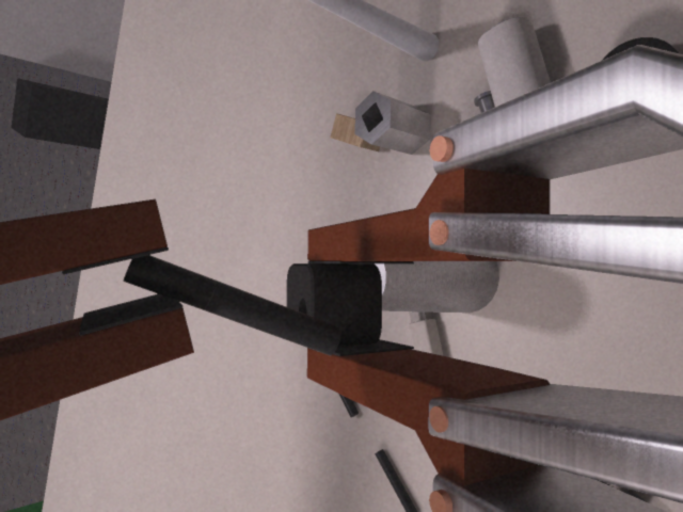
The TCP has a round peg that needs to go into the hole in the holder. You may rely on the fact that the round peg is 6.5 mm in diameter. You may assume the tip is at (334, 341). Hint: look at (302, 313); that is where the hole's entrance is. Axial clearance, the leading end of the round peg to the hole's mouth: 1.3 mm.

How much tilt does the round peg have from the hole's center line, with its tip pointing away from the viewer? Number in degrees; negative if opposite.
0
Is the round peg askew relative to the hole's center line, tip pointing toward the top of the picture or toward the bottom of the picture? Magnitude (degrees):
22° down
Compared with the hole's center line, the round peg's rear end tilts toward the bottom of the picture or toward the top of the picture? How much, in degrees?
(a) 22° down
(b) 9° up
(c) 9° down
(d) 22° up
d
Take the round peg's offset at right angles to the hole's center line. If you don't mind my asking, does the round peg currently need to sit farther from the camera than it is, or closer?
farther
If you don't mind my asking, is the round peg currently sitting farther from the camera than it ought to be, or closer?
closer
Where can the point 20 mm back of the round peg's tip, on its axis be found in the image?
(248, 309)
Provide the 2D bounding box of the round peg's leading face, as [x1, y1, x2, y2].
[327, 326, 341, 355]
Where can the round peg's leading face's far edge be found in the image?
(329, 341)
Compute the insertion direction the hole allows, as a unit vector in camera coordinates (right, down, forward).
[0.93, 0.01, 0.36]
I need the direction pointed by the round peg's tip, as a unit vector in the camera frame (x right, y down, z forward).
[0.88, 0.37, 0.28]
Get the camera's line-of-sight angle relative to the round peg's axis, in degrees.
71
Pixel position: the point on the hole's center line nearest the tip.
(297, 313)
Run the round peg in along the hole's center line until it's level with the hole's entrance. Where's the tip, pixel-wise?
(340, 340)
